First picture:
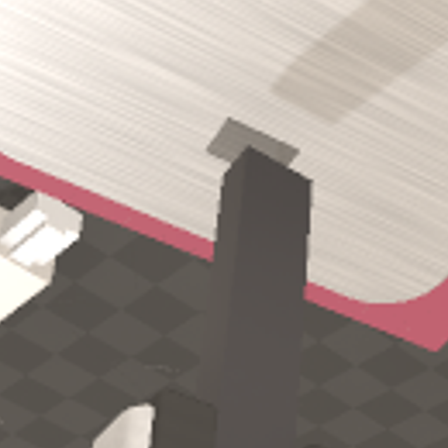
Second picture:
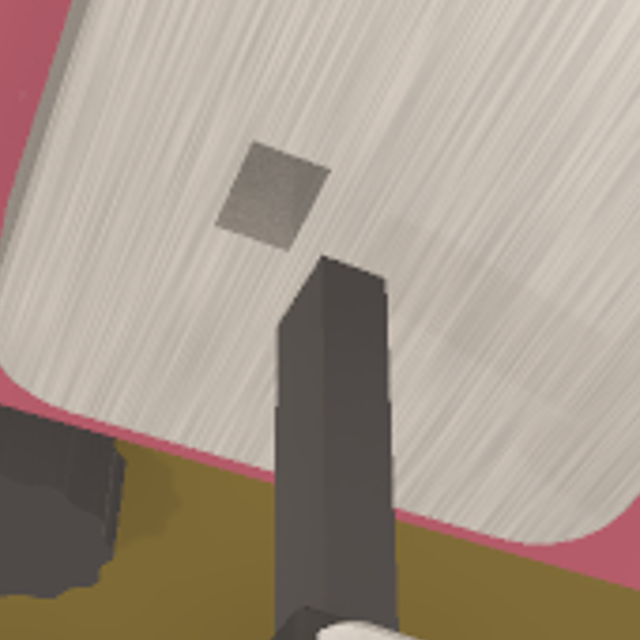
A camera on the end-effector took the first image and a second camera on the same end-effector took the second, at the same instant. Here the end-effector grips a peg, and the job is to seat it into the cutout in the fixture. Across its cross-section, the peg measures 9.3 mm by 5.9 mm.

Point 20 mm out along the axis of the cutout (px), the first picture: x=241, y=268
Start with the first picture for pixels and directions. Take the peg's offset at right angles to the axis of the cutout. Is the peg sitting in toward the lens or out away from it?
in
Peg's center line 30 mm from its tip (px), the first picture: x=249, y=366
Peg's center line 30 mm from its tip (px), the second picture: x=334, y=591
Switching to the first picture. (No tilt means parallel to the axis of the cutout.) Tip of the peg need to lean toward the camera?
Yes
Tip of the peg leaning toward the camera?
No
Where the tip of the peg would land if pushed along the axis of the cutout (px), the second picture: x=335, y=219
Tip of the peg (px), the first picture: x=267, y=178
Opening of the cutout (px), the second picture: x=271, y=198
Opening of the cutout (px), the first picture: x=252, y=150
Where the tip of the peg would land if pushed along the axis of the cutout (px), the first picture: x=272, y=121
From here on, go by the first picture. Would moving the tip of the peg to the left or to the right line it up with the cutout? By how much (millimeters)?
Left, 2 mm
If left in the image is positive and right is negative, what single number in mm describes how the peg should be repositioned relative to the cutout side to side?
+2 mm
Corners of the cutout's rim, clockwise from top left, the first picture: x=228, y=116, x=300, y=150, x=275, y=183, x=204, y=151
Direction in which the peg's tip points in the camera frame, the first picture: [0.03, -0.83, 0.56]
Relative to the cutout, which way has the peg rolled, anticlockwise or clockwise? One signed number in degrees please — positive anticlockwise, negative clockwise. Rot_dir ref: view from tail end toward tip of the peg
-4
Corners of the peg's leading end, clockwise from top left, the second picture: x=322, y=254, x=386, y=278, x=338, y=348, x=276, y=326
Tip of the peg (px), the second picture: x=330, y=303
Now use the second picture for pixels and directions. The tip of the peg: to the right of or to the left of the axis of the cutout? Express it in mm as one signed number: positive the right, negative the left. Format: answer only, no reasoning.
6
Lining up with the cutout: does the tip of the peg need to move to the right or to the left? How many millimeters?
Left, 6 mm
